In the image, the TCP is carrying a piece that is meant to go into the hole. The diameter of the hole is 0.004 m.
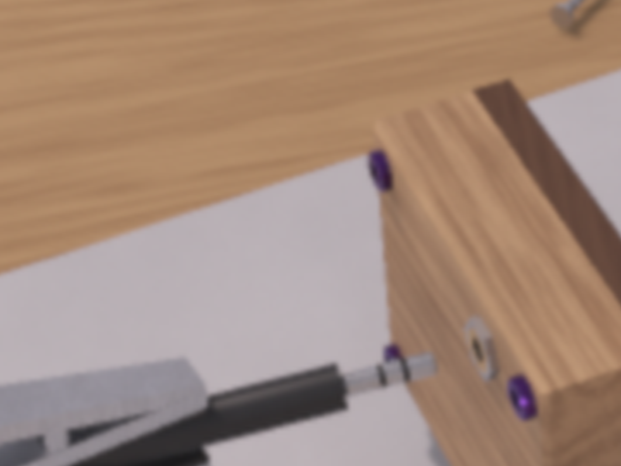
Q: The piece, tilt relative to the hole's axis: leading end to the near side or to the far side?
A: near side

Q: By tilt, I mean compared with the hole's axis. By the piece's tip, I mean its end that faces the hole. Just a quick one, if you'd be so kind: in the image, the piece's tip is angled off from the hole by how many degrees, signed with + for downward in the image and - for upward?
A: +4°

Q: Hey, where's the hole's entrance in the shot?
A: (477, 349)

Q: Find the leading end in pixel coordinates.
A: (436, 362)

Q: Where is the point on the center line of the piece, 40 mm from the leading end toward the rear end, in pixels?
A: (166, 431)

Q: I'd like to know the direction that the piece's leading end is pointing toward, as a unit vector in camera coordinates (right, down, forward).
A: [0.96, -0.24, 0.12]

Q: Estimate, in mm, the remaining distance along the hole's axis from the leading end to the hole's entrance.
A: 7 mm

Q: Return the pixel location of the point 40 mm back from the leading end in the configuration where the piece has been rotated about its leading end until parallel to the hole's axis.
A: (174, 447)

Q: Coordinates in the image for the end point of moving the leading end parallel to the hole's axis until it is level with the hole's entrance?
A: (477, 348)
